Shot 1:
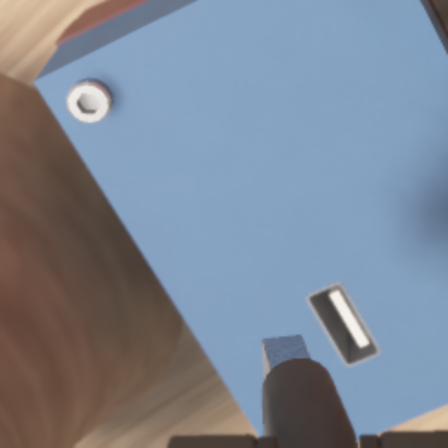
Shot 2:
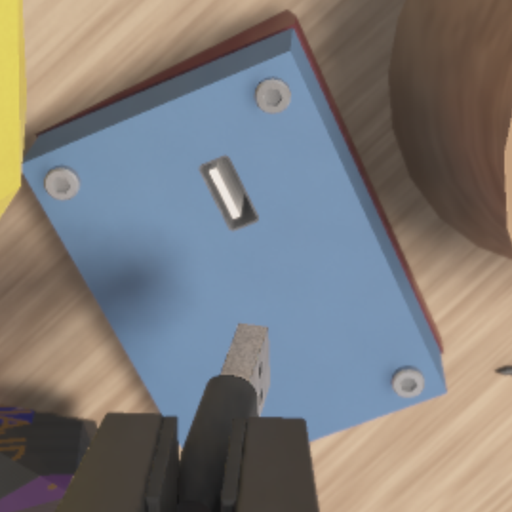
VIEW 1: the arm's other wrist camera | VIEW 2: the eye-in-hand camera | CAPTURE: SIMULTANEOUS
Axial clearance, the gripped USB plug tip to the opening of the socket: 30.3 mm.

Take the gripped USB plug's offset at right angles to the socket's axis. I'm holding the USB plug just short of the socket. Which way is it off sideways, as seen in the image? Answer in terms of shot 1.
Left.
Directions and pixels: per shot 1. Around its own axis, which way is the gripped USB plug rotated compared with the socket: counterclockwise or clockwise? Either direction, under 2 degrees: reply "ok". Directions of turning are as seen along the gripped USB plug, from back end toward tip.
clockwise
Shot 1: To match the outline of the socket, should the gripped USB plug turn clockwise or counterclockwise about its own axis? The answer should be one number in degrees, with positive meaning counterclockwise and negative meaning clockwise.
25
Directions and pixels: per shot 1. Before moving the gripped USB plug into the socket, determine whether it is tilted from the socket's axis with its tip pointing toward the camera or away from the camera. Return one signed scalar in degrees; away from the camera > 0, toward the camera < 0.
15
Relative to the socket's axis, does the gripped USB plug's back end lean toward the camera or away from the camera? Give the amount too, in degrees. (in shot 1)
toward, 15 degrees
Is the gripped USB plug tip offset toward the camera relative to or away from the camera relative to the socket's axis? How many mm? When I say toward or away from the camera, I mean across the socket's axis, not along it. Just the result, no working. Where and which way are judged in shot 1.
toward, 12 mm
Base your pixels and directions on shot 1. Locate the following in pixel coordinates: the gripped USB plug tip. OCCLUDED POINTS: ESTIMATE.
(284, 388)
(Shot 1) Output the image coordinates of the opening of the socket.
(343, 325)
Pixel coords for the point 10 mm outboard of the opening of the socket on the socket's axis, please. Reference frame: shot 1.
(344, 369)
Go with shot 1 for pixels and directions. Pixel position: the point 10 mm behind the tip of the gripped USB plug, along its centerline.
(297, 428)
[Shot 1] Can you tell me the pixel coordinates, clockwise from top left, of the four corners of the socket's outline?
(307, 297), (339, 283), (378, 352), (347, 365)
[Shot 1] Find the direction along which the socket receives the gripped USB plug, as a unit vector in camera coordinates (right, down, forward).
[0.02, -0.31, 0.95]
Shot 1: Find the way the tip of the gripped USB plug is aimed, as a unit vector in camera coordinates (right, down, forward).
[-0.15, -0.06, 0.99]
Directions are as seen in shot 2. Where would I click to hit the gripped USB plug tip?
(254, 353)
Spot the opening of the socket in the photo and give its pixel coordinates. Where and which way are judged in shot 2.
(229, 193)
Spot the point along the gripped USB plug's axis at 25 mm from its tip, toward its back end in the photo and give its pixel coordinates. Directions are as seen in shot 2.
(209, 488)
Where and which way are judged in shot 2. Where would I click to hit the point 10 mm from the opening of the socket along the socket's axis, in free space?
(223, 218)
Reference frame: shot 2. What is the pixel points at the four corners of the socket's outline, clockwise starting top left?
(200, 167), (226, 156), (257, 219), (231, 229)
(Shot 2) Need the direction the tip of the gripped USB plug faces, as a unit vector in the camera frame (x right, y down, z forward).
[0.20, -0.59, 0.79]
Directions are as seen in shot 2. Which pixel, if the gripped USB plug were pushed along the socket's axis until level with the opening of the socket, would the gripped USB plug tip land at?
(266, 261)
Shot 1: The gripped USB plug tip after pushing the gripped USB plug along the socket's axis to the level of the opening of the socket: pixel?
(294, 247)
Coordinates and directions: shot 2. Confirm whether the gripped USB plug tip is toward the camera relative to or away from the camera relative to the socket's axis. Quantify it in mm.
away, 11 mm
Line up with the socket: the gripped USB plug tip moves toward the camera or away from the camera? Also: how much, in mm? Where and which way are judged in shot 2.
toward, 11 mm
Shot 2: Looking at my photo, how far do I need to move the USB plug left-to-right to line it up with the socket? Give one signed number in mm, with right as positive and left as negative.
-8 mm
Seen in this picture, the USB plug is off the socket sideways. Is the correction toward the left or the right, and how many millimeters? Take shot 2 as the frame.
Toward the left, 8 mm
